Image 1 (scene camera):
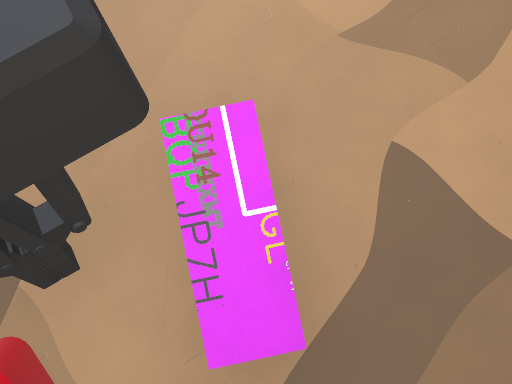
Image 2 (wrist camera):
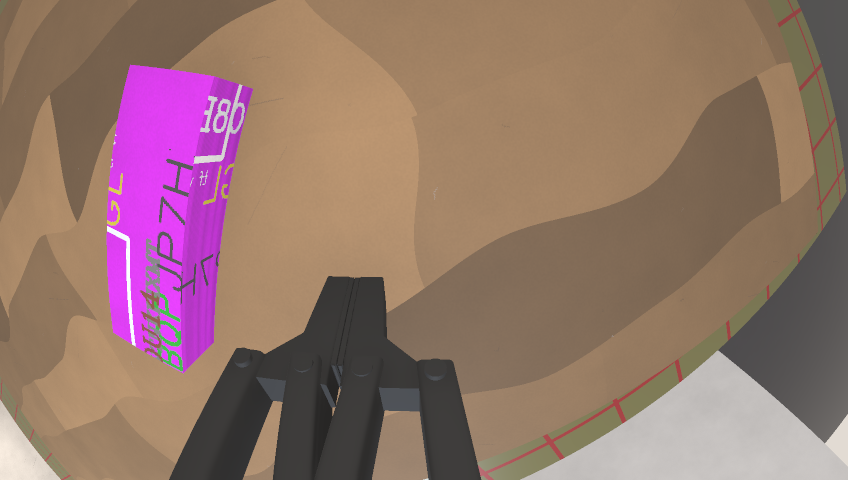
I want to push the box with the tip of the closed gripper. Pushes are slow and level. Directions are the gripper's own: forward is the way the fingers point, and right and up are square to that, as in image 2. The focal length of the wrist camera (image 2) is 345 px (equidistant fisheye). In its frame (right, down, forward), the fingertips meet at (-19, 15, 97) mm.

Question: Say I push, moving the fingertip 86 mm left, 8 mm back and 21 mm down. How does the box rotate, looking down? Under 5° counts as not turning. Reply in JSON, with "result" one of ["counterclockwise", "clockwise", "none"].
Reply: {"result": "clockwise"}

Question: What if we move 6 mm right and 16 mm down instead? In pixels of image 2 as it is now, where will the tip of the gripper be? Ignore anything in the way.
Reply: (384, 326)

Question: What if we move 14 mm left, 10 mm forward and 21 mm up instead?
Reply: (306, 209)

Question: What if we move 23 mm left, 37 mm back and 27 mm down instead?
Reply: (277, 440)
